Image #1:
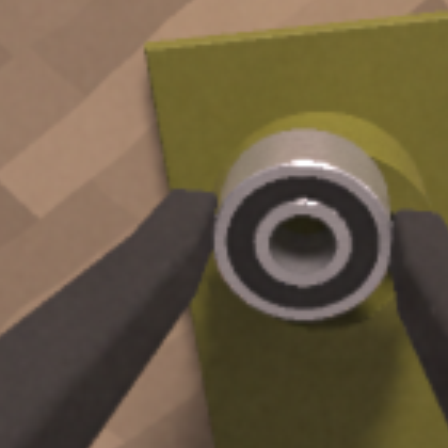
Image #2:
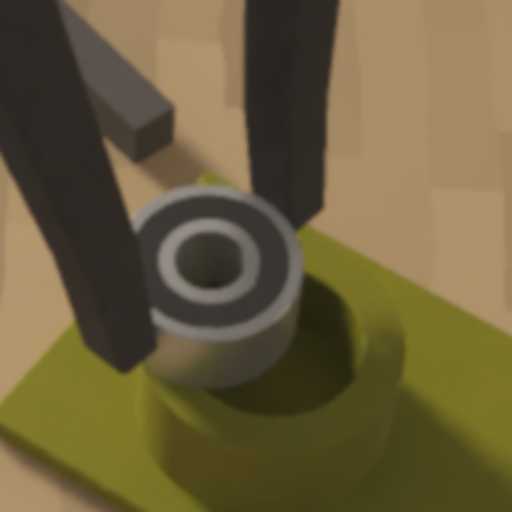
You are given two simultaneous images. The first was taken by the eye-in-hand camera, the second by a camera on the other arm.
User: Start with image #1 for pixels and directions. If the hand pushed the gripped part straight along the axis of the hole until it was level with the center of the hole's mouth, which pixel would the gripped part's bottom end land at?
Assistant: (305, 203)
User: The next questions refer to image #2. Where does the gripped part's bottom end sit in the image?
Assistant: (206, 310)
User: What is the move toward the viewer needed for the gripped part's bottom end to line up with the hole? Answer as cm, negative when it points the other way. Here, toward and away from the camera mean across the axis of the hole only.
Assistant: 0.33
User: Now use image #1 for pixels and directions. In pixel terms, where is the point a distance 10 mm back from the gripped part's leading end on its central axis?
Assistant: (303, 235)
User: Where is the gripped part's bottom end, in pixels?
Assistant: (305, 206)
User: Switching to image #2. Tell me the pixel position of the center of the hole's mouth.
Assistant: (272, 339)
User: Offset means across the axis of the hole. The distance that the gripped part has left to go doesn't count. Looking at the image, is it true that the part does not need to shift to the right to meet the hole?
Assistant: No
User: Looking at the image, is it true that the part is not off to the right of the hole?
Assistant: Yes
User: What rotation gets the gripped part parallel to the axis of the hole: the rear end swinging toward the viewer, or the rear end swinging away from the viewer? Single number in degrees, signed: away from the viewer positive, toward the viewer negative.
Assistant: 4
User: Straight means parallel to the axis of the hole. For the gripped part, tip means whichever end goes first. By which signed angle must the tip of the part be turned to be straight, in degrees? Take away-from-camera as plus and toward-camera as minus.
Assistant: -4°
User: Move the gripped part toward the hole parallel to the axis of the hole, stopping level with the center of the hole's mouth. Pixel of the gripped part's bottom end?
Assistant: (205, 315)
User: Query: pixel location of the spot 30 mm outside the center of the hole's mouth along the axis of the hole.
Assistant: (289, 207)
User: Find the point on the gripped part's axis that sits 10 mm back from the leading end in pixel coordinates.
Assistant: (208, 272)
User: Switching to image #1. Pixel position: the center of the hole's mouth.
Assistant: (324, 259)
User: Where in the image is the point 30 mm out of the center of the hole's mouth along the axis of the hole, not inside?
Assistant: (334, 358)
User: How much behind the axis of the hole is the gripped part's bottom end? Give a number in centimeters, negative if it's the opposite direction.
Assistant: -1.07
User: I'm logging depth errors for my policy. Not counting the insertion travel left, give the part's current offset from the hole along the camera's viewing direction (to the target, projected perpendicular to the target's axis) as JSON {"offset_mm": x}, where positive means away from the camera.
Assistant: {"offset_mm": -10.7}
